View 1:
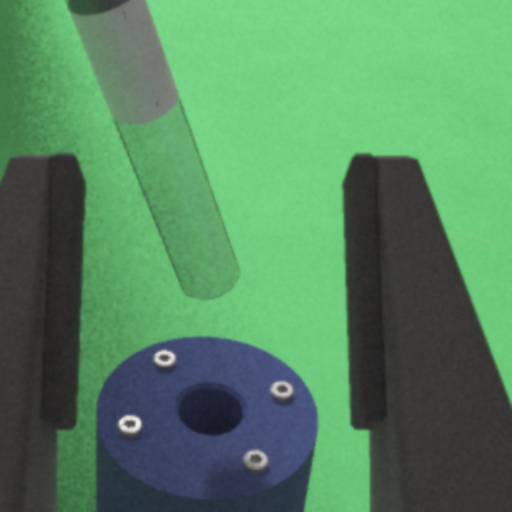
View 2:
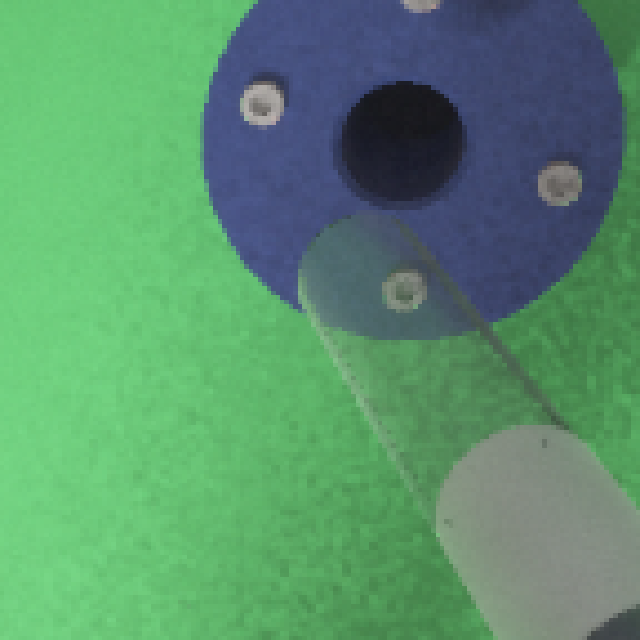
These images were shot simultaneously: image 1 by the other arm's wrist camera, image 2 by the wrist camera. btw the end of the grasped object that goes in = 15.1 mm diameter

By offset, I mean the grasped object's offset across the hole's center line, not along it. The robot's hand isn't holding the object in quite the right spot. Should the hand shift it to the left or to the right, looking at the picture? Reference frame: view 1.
It should shift it to the right.
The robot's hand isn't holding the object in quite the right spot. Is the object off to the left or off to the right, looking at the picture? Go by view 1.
It's off to the left.
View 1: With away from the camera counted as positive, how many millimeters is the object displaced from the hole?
8.7 mm
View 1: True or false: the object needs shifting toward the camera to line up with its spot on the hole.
True
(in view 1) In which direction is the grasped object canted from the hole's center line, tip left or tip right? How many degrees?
18° right
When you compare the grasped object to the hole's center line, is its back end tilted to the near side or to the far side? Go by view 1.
Near side
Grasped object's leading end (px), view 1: (211, 279)
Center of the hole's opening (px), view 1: (210, 408)
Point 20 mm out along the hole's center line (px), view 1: (215, 350)
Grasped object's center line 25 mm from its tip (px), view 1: (182, 203)
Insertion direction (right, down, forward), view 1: [-0.07, 0.81, 0.58]
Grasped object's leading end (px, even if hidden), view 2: (359, 271)
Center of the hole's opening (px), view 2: (402, 143)
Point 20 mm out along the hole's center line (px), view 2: (396, 173)
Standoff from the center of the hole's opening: 34.9 mm
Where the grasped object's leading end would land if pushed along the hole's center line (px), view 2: (375, 203)
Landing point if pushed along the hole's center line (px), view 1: (203, 383)
